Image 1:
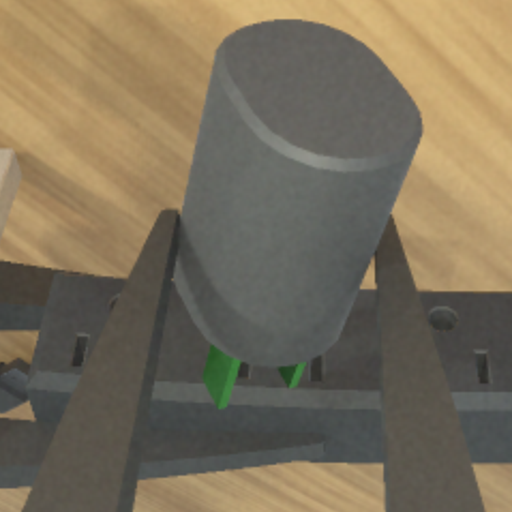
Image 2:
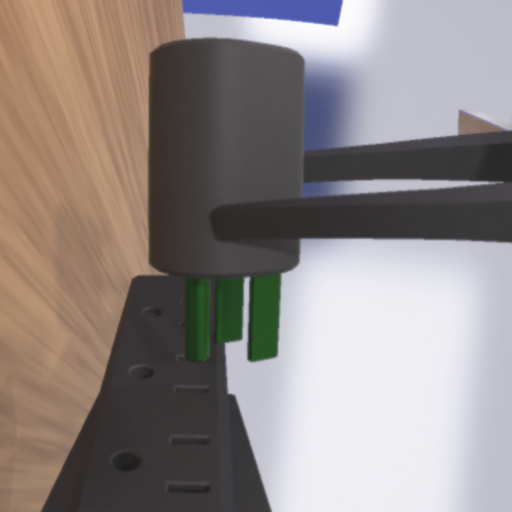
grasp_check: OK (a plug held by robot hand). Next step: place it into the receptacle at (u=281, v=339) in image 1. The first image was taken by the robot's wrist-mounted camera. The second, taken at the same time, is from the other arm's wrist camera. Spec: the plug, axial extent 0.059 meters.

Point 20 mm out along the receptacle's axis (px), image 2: [168, 287]
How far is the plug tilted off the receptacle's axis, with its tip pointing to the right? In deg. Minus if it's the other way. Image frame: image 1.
-11
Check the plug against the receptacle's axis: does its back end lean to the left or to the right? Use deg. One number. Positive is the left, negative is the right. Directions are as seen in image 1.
-11
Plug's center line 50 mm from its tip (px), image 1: [304, 134]
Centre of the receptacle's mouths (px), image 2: [168, 372]
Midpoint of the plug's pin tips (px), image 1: [235, 359]
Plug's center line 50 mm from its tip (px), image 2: [227, 96]
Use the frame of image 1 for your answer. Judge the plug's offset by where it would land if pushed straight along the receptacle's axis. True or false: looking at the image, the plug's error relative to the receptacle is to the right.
False
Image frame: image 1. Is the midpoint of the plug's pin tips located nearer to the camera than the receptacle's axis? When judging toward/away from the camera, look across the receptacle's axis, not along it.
Yes
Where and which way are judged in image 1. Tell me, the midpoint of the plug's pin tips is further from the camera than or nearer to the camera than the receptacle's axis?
Nearer
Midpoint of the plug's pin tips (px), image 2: [222, 354]
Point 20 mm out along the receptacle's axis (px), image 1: [282, 266]
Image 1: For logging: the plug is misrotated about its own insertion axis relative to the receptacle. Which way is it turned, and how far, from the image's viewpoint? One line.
counterclockwise 29 degrees
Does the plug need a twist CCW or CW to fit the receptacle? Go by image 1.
It needs a 29° twist CW.
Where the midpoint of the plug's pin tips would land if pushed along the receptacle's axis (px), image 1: [237, 389]
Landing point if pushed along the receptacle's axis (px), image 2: [221, 391]
